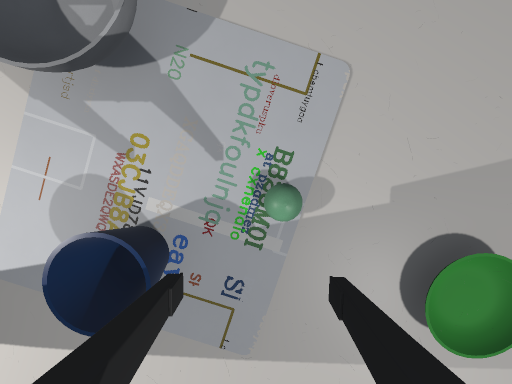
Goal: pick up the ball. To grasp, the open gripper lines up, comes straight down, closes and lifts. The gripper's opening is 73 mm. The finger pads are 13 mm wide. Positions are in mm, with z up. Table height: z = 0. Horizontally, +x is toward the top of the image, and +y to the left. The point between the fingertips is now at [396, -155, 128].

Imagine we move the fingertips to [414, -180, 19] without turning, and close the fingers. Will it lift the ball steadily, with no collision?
Yes

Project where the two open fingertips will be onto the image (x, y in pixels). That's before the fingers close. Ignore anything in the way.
[244, 212] and [323, 213]

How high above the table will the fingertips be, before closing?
19 mm
